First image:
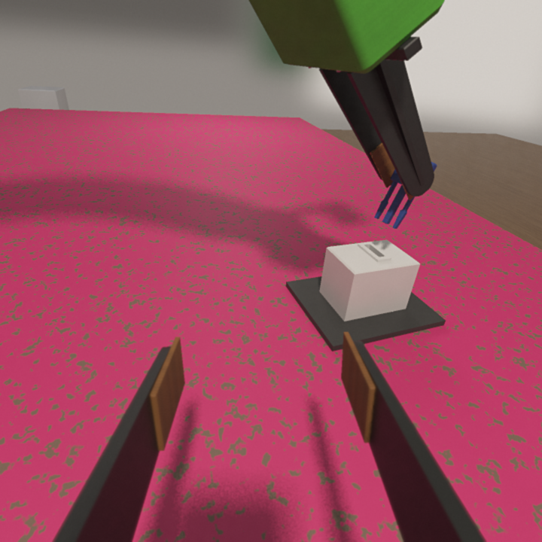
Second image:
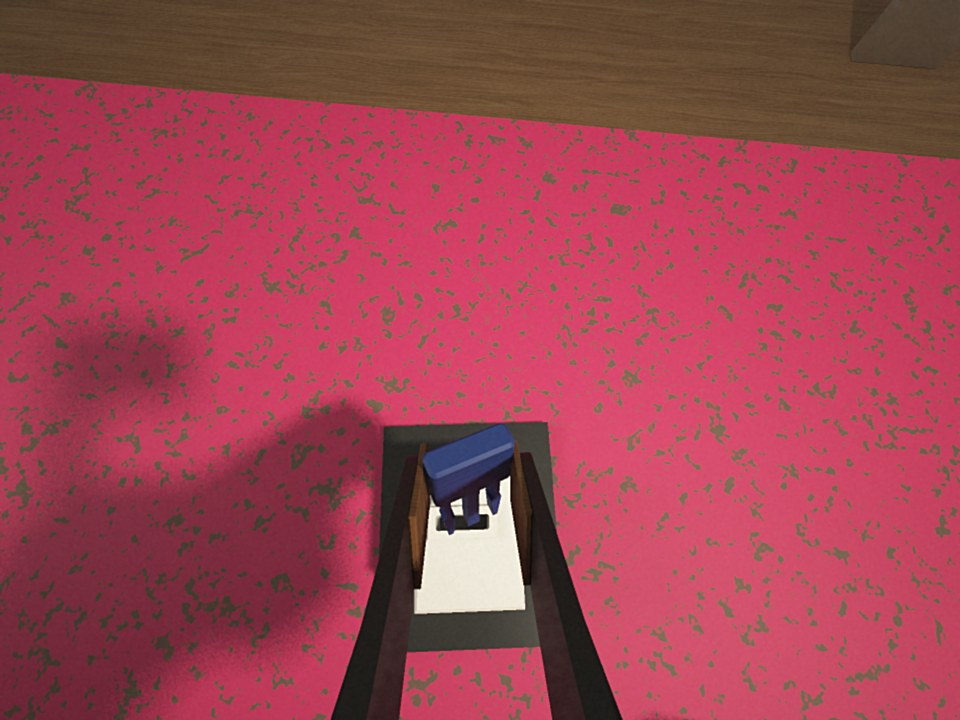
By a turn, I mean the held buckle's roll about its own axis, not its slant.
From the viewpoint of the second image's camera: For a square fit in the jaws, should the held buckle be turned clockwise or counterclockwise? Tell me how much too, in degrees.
Clockwise, 23°
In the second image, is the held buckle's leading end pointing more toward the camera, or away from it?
Away
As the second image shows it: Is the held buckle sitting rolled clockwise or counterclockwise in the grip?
Counterclockwise
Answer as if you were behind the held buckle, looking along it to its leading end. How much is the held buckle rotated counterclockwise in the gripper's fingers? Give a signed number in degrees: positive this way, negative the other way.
23
